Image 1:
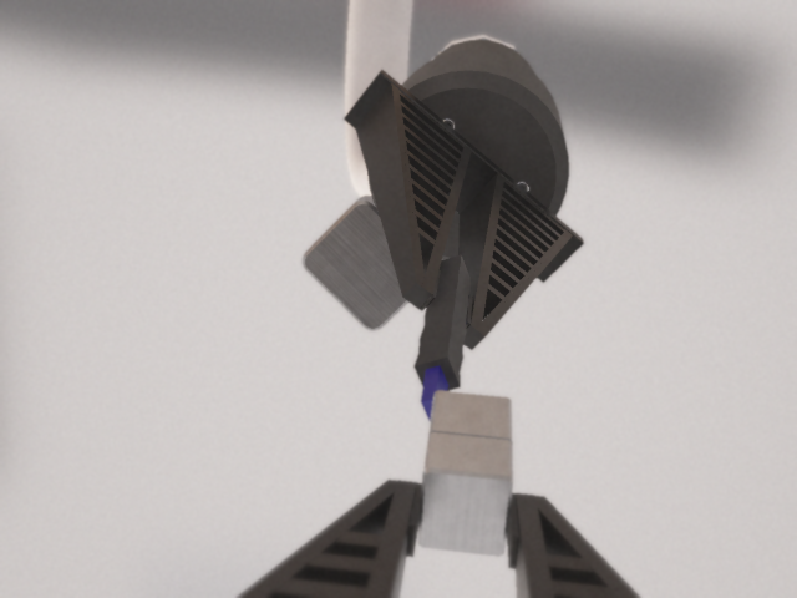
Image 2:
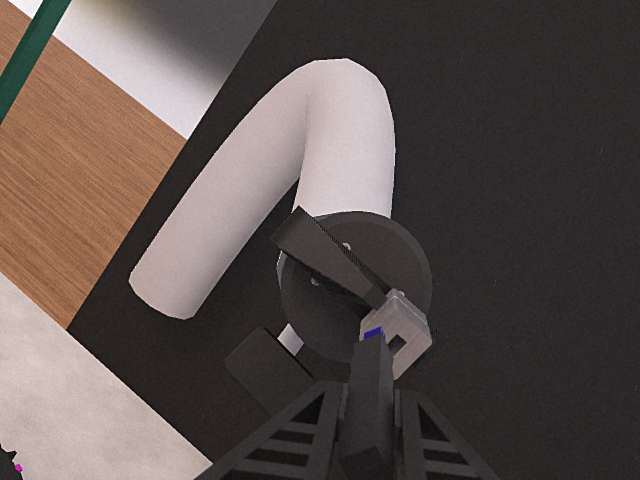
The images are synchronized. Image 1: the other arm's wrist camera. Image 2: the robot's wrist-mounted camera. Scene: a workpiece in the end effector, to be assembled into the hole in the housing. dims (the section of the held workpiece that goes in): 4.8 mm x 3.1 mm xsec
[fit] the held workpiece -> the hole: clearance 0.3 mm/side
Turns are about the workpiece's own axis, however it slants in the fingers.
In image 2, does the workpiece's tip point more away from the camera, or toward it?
away
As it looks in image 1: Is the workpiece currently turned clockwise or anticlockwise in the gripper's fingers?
clockwise
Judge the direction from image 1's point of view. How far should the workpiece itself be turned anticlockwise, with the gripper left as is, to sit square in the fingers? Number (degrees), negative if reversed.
+30
